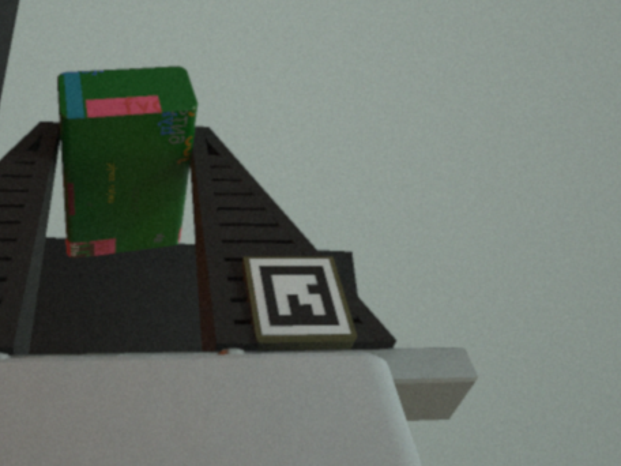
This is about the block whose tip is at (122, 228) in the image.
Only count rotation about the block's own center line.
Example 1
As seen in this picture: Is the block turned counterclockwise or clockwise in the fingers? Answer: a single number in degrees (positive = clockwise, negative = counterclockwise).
-9
